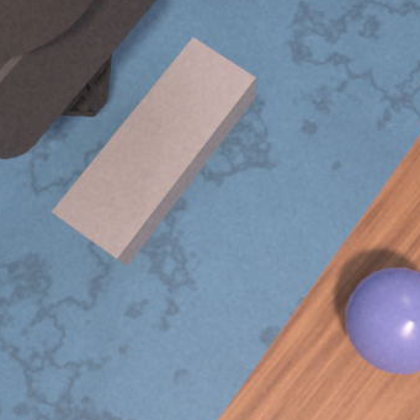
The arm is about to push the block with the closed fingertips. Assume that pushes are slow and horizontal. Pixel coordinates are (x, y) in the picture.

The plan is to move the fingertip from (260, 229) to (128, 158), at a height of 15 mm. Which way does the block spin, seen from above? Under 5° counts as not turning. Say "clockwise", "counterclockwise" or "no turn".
clockwise

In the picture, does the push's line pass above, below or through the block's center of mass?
Below it

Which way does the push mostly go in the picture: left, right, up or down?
left
